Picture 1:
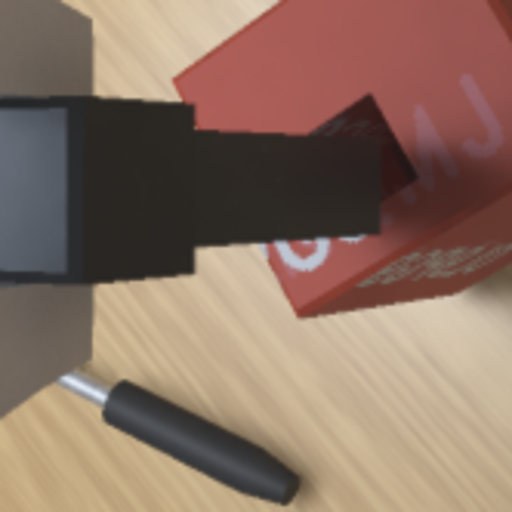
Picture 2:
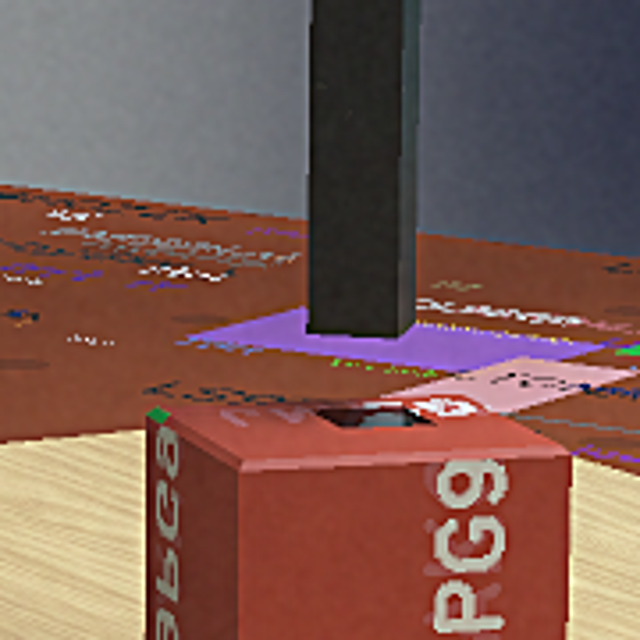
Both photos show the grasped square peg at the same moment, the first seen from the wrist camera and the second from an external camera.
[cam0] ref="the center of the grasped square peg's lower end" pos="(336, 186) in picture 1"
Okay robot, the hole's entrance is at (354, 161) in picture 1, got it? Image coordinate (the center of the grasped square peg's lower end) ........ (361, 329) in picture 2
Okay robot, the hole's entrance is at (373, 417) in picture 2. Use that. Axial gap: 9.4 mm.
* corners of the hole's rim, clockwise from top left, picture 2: (308, 410), (403, 406), (438, 424), (342, 428)
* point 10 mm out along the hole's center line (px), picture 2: (374, 329)
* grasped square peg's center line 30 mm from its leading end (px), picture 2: (365, 61)
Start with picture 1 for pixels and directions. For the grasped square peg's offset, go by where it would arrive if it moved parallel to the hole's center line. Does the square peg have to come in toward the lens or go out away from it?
out
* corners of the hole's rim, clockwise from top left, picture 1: (291, 144), (370, 91), (419, 178), (337, 229)
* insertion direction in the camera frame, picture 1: [0.57, -0.02, 0.82]
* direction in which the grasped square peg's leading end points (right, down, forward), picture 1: [0.57, -0.02, 0.82]
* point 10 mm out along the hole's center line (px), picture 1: (316, 160)
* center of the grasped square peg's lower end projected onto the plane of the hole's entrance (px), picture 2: (359, 411)
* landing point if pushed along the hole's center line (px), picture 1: (370, 185)
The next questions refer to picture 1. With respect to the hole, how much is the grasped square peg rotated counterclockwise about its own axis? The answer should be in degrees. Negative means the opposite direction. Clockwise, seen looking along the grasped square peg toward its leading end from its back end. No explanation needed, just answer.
-31
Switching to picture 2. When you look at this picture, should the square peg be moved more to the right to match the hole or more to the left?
right
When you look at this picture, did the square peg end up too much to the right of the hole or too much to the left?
left
